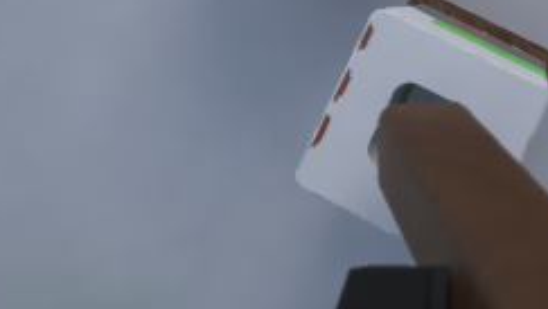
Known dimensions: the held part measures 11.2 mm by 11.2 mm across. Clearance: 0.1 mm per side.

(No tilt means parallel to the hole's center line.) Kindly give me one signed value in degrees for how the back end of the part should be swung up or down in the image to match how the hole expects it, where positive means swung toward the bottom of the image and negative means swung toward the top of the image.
-6.8°
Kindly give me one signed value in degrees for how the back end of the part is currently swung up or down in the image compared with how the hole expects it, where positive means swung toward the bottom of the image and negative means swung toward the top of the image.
+6.8°
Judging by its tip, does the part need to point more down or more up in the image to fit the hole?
down
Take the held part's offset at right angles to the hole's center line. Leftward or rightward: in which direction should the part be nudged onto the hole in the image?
Leftward
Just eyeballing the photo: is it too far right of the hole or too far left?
It's too far right.
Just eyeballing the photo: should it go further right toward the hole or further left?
It should go further left.
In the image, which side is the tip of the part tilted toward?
Left
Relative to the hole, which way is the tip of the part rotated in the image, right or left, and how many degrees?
Left, 15.6 degrees
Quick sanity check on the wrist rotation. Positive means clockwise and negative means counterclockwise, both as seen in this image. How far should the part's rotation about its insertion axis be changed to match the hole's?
26.0°
